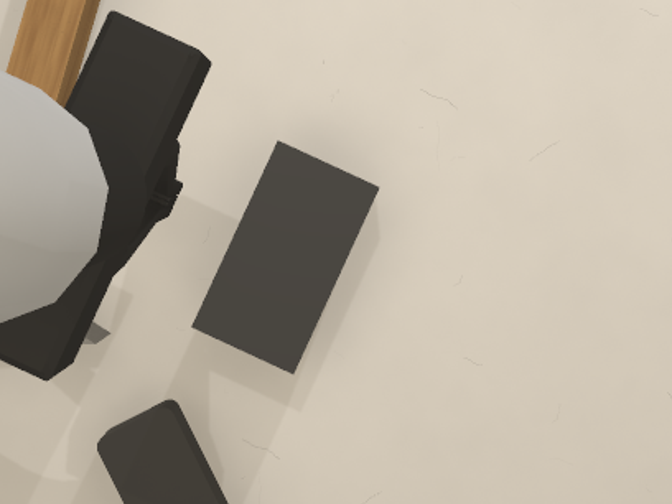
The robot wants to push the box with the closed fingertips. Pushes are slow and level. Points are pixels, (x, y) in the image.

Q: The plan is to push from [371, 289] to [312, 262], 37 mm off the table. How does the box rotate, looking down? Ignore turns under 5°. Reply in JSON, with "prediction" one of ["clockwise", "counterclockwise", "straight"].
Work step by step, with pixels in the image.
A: In the image, it goes mostly left.
The center of mass is at [288, 252].
The push's line passes through the center of mass.
Pushing left, through the center of mass, slides it with almost no turn.
Answer: {"prediction": "straight"}
